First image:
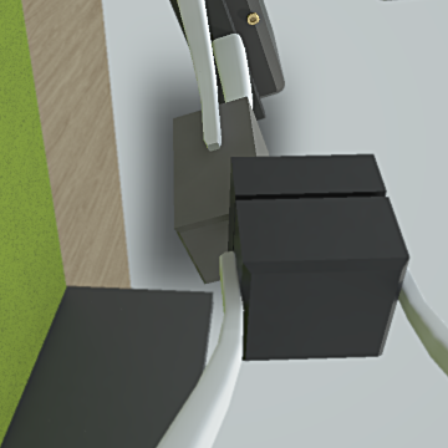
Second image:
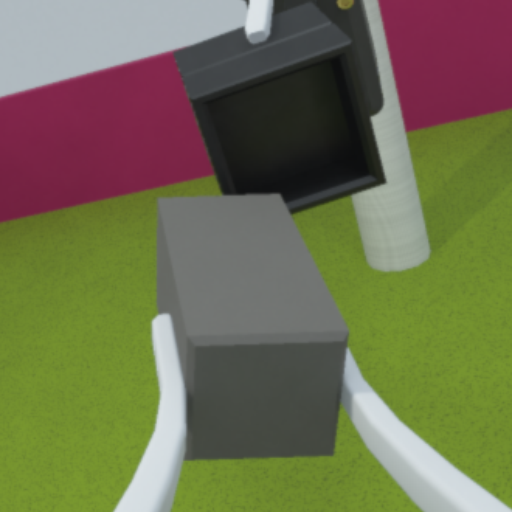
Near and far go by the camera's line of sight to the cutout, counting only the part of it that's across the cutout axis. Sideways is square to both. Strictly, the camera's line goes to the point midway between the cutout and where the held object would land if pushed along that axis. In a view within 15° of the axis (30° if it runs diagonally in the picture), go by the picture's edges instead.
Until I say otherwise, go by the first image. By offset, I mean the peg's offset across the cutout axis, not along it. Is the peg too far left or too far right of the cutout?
left
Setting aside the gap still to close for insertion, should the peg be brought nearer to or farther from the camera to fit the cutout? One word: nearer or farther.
nearer
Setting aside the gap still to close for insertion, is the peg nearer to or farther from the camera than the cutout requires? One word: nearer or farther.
farther
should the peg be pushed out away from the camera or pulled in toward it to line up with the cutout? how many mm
pulled in toward the camera, 17 mm
